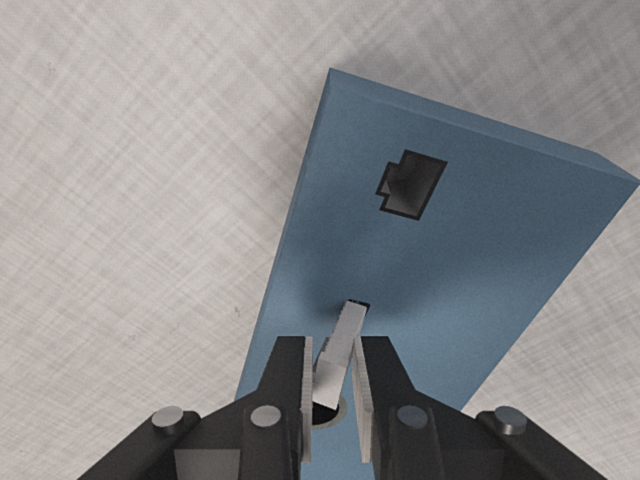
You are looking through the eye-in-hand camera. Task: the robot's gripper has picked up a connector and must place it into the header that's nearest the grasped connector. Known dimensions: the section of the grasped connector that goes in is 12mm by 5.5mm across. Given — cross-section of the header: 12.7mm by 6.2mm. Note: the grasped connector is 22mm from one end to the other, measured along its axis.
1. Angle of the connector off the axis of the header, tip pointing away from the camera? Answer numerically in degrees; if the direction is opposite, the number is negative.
5
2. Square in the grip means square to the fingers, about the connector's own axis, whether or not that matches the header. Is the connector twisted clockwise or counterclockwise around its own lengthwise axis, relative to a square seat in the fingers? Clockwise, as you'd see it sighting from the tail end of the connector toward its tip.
Clockwise
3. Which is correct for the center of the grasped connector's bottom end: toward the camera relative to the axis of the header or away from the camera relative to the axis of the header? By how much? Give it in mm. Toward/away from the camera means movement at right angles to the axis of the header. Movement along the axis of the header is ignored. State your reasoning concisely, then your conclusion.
Tip at (352, 320), header at (351, 319)
Gap along the axis ≈ 1.0 mm
Pushed straight in, it lands at (352, 318)
Its miss has a component of 0.8 px toward the camera
Scale that way ≈ 2.85 px/mm
Offset = 0.8 / 2.85 = 0.3 mm
Answer: Toward, 0.3 mm
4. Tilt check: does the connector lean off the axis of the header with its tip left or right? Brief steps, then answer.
Tip at (352, 320)
20 mm back along its center line: (329, 379)
If it were straight, that would be at (357, 386)
The difference has a component of 27.1 px left
At about 4.65 px/mm, that's 27.1 / 4.65 = 5.8 mm
Its tail end leans asin(5.8 / 20) = 17° that way, so its tip points right
Answer: Right
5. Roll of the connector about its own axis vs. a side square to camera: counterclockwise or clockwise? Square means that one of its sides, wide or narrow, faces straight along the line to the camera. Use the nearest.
Counterclockwise
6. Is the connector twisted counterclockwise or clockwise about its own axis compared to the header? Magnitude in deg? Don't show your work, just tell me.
Counterclockwise, 9 deg
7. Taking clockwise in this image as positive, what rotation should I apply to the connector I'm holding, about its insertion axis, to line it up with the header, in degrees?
+9°
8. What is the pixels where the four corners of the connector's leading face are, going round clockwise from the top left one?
(346, 299), (367, 306), (358, 340), (338, 334)
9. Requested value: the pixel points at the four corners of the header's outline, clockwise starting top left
(348, 298), (371, 303), (354, 338), (332, 333)
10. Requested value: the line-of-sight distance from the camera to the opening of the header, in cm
10.7 cm
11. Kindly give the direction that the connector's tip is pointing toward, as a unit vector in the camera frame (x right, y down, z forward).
[0.31, -0.46, 0.83]
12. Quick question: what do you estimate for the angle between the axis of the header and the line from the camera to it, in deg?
44 deg
